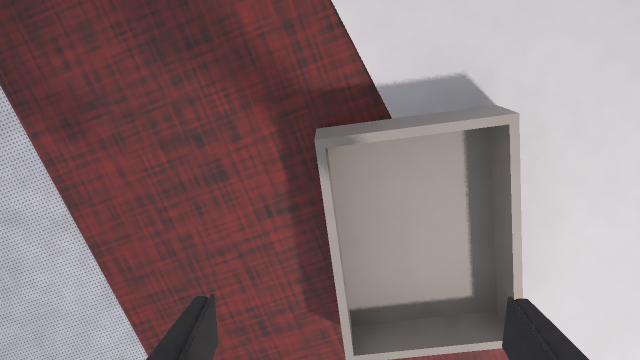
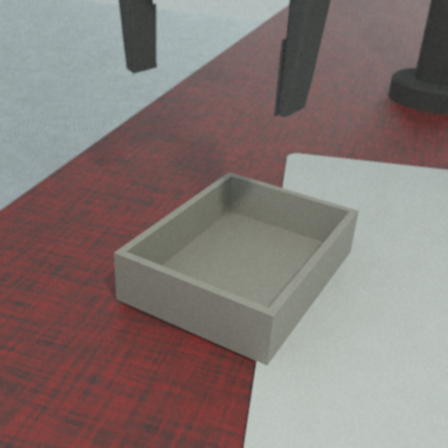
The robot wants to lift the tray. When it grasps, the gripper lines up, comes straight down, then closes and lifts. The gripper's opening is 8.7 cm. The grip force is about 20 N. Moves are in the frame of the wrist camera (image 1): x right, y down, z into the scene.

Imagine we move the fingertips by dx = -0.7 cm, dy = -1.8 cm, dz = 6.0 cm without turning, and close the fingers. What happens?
The fingers miss it, and close on air.

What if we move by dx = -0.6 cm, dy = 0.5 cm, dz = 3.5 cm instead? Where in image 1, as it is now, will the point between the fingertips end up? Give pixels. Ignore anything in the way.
(335, 305)

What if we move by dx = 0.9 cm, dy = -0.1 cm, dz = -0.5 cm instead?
(392, 321)

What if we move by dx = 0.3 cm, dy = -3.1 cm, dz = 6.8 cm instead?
(354, 206)

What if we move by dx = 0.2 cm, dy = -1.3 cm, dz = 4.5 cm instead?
(354, 254)
